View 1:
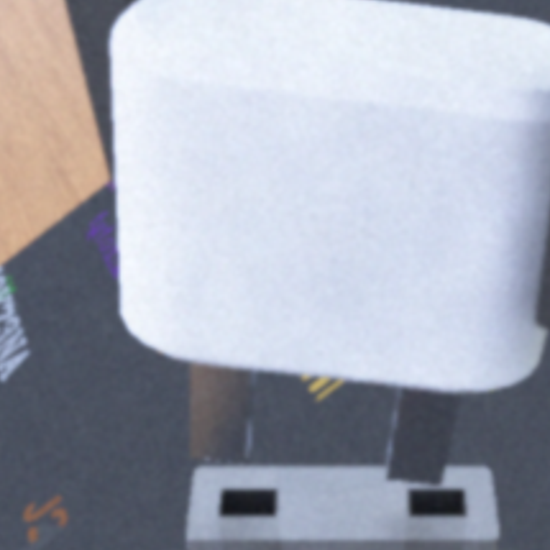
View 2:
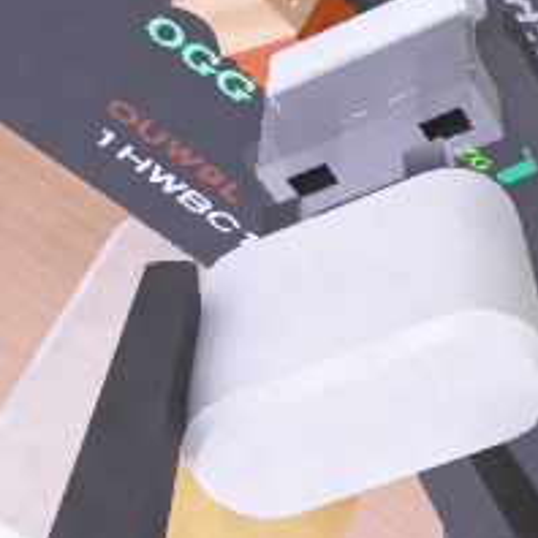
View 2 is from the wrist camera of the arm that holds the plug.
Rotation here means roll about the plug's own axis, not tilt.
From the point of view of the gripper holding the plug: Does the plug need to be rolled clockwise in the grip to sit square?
yes

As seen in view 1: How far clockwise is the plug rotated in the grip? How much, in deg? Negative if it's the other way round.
-26

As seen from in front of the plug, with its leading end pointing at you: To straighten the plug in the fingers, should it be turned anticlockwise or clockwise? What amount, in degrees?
anticlockwise, 26°
